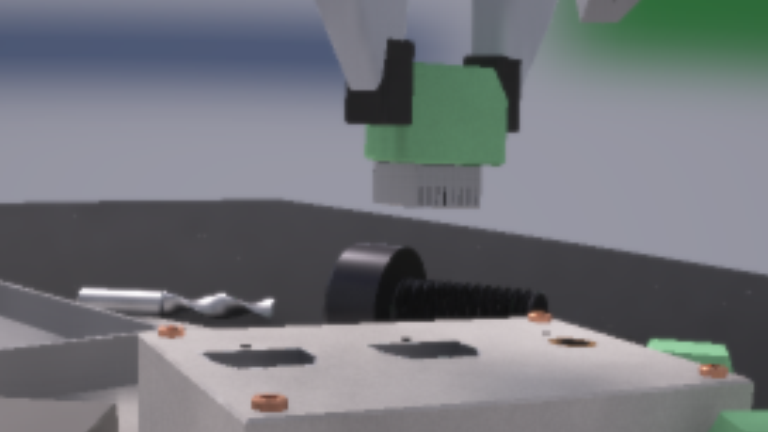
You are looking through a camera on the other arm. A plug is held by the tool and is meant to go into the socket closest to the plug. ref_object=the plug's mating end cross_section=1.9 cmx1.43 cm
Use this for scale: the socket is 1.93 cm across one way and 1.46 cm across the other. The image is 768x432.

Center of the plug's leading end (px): [432, 205]
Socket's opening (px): [429, 350]
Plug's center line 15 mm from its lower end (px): [435, 127]
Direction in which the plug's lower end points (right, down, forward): [-0.04, 0.98, 0.17]
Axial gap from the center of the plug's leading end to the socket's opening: 0.0270 m
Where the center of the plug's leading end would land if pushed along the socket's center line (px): [425, 344]
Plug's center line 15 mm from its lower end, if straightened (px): [435, 127]
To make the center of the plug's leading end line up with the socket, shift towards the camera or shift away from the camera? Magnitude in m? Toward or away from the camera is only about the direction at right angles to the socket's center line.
Unclear from this view: somewhere between 0.0130 m towards and 0.0010 m towards. I'd look again from closer, or from another side.
